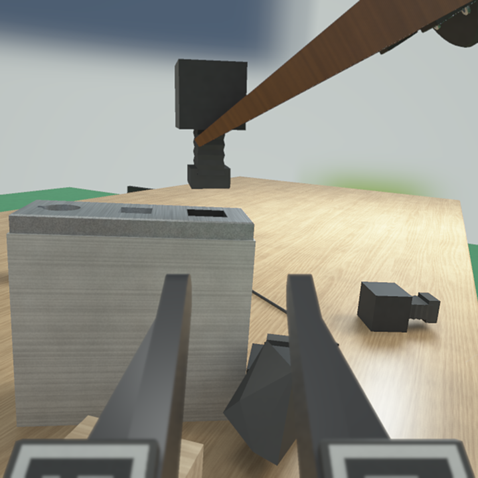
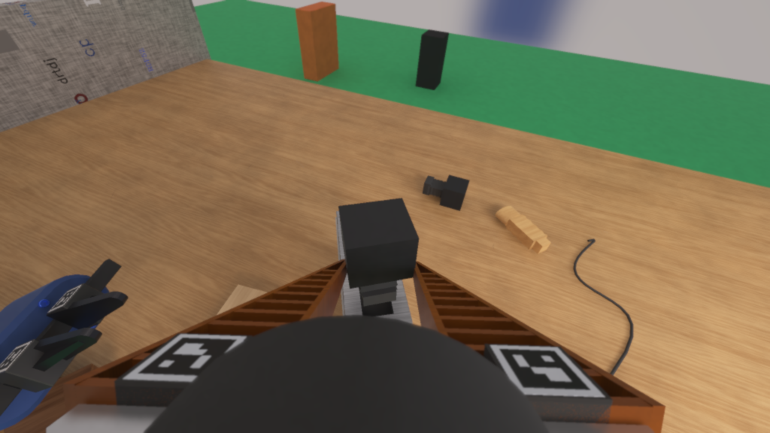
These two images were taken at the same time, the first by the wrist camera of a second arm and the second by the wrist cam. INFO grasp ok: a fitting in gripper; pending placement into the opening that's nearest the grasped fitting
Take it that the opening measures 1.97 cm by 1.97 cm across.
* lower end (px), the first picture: [208, 186]
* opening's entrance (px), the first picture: [206, 213]
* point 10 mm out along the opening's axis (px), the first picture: [207, 193]
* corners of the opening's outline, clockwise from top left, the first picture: [186, 208], [223, 210], [227, 217], [187, 216]
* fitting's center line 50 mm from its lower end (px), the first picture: [208, 81]
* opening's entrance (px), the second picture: [376, 301]
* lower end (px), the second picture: [376, 290]
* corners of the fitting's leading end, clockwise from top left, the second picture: [359, 280], [388, 275], [395, 300], [364, 306]
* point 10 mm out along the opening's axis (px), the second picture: [376, 293]
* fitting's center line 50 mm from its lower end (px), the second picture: [376, 232]
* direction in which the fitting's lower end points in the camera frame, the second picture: [-0.02, 0.74, 0.67]
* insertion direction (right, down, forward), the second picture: [-0.05, 0.71, 0.70]
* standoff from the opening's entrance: 13.9 mm
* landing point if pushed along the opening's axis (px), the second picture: [376, 301]
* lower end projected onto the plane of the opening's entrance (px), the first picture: [206, 213]

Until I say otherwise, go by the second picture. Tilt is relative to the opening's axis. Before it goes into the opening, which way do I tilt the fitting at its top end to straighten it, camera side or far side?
Camera side

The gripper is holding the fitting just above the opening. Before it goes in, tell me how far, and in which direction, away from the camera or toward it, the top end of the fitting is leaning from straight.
2 degrees, away from the camera

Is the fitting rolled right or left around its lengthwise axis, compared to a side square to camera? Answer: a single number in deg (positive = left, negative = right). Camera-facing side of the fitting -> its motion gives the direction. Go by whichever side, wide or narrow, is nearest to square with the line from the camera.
-11

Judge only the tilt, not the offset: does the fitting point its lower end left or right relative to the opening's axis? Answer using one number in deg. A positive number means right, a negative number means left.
2

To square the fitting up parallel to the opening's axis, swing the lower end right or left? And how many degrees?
left, 2°

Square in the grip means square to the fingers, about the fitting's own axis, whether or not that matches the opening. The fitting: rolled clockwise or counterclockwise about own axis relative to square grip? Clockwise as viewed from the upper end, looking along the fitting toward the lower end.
counterclockwise

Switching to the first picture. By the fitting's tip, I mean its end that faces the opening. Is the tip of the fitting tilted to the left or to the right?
The tip is tilted to the right.

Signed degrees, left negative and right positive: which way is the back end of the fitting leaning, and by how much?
-3°
